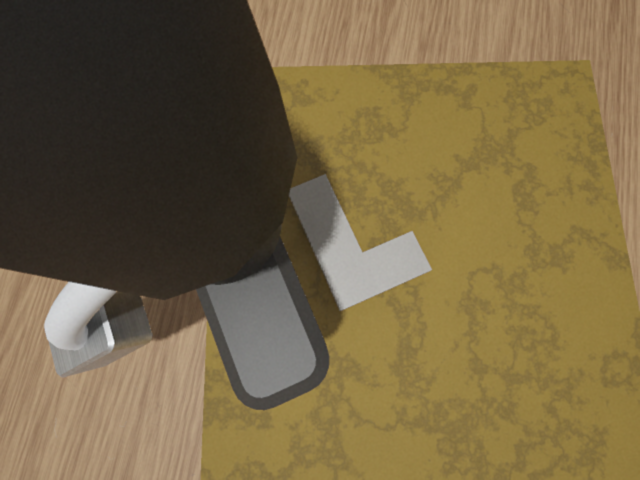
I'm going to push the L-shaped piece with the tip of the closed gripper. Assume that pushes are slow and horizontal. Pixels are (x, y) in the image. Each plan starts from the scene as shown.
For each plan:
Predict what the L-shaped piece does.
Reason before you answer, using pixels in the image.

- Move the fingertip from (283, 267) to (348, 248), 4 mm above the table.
Center of mass: (350, 247)
The line of the push goes through the center of mass.
That leaves almost no lever to turn it.
Answer: It slides along with almost no turn.

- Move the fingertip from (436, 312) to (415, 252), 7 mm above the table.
Center of mass: (350, 247)
Looking along the push, its line passes 42 mm right of the center of mass.
Pushing on the right turns it counterclockwise.
Answer: It slides, and turns counterclockwise by about 20° (seen from above).

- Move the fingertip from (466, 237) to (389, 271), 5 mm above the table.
Center of mass: (350, 247)
Looking along the push, its line passes 26 mm left of the center of mass.
Pushing on the left turns it clockwise.
Answer: It slides, and turns clockwise by about 15° (seen from above).
